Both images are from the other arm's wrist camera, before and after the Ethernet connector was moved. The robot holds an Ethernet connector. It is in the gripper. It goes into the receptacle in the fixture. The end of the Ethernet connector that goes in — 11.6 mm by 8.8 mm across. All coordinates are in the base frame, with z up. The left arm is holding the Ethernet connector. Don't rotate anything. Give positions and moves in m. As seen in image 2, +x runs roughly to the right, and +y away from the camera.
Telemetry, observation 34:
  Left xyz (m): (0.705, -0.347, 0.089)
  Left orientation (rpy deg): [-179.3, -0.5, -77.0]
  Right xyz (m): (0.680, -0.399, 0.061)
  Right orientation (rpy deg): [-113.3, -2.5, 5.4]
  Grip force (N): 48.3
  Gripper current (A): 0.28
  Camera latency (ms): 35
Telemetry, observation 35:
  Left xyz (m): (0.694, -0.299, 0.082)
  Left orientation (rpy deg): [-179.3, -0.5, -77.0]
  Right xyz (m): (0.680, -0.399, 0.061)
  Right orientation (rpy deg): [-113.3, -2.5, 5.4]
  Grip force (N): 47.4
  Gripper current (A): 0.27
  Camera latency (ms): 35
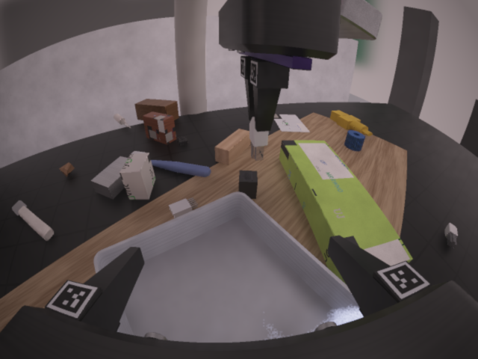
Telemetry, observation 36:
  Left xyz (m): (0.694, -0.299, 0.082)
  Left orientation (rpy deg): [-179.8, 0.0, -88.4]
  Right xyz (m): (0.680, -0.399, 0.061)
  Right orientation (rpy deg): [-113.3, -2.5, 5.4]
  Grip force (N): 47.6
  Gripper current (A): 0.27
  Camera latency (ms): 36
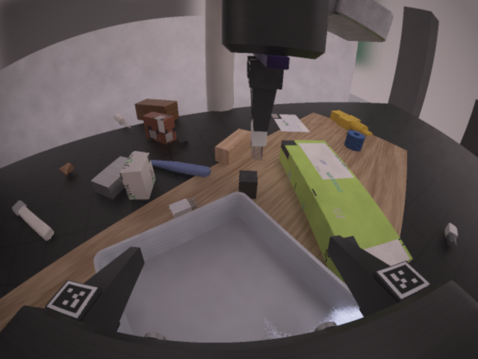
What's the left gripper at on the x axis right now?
0.694 m
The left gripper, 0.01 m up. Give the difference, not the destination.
(0.000, 0.000, 0.010)
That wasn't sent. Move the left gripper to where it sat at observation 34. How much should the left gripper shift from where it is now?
(0.011, -0.048, 0.007)
